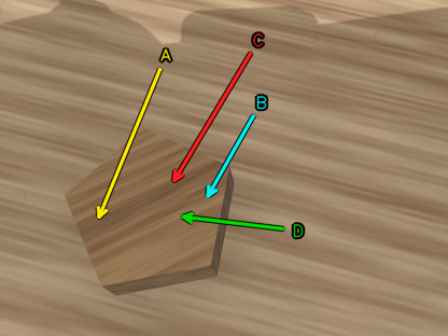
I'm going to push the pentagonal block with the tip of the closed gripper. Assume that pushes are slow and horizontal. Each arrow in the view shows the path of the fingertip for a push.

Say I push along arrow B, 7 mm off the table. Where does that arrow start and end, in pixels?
From (253, 115) to (208, 195)

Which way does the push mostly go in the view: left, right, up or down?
down

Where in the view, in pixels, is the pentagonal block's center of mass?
(155, 213)

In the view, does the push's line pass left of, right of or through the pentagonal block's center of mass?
Right of it

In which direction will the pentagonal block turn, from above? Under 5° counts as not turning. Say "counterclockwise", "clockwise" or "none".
clockwise
